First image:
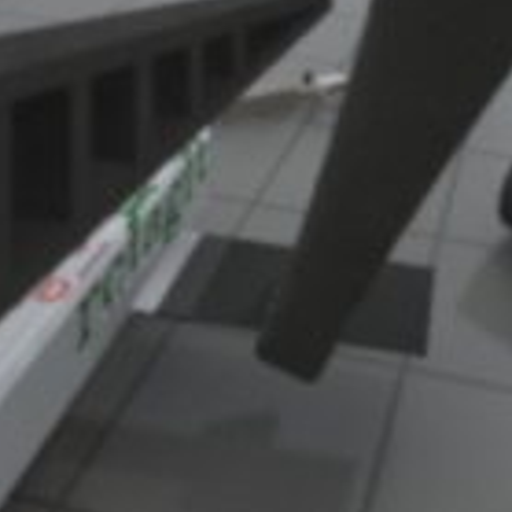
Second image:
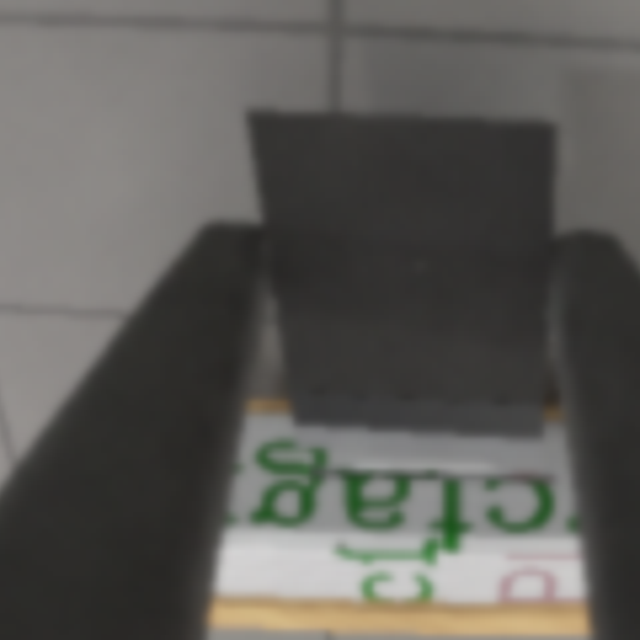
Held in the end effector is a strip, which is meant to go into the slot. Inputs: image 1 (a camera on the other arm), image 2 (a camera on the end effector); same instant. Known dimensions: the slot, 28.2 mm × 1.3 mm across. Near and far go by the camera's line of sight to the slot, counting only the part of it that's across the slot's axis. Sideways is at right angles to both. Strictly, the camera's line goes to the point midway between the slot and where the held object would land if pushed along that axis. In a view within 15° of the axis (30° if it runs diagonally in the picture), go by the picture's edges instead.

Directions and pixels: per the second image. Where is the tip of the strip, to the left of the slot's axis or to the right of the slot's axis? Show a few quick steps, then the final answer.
Tip at [418, 453], slot at [433, 473]
Gap along the axis ≈ 3.1 mm
Pushed straight in, it lands at [417, 468]
Its miss has a component of 15.6 px to the left
Scale that way ≈ 8.85 px/mm
Offset = 15.6 / 8.85 = 1.8 mm
Final answer: left
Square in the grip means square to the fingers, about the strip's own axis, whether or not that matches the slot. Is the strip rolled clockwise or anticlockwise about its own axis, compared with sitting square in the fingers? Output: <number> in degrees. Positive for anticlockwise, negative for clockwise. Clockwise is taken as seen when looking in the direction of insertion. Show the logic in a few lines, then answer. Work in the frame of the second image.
Across its tip, its midline runs from [302, 445] to [536, 459]
Square in the fingers, that would run from [301, 453] to [536, 451]
So it's rolled about 5° clockwise
Final answer: -5
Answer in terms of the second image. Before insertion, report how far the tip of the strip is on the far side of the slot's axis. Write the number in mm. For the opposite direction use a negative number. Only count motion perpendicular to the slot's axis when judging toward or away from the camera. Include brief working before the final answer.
The second image: tip at [418, 453], slot at [433, 473]
The first image: tip at [158, 267], slot at [137, 267]
Let g be the gap along the axis, d the offset away from the second image's camera, and s the offset to the right in the second image
s ≈ -1.8 mm
In the second image it looks 2.2 mm out along the axis: 0.57 g + 0.82 d + 0.01 s = 2.2
In the first image it looks 3.5 mm out along the axis: 0.95 g + 0.18 d - 0.27 s = 3.5
Solving: g = 3.1 mm, d = 0.6 mm
Final answer: 0.6
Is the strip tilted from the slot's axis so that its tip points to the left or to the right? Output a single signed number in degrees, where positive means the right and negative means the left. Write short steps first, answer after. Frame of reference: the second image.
Tip at [418, 453]
30 mm back along its center line: [408, 267]
If it were straight, that would be at [426, 270]
The difference has a component of 18.0 px to the left
At about 10.42 px/mm, that's 18.0 / 10.42 = 1.7 mm
Its tail end leans asin(1.7 / 30) = 3° that way, so its tip points to the right
Final answer: 3
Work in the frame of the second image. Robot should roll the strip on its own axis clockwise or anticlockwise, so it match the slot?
anticlockwise
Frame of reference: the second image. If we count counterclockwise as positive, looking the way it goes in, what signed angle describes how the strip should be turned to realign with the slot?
5°
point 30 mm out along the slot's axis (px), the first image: [301, 296]
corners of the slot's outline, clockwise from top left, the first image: [168, 221], [168, 227], [101, 320], [101, 313]
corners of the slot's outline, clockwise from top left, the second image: [309, 464], [557, 471], [557, 480], [308, 474]
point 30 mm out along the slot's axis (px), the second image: [443, 296]
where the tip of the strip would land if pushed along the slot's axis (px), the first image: [141, 264]
